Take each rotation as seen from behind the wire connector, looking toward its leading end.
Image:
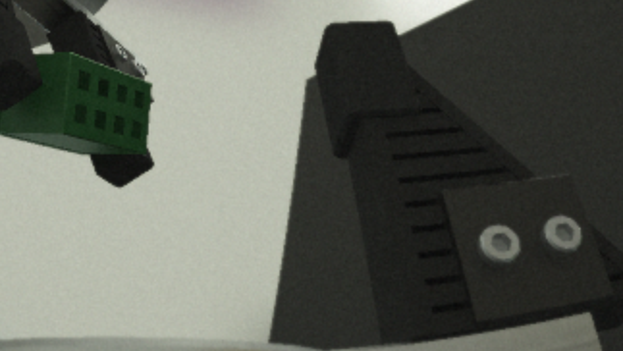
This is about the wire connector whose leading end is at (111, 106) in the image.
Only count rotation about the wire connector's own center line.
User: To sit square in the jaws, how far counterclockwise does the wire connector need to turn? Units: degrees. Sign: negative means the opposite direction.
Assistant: +14

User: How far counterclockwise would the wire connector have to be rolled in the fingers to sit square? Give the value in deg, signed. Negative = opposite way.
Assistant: +14
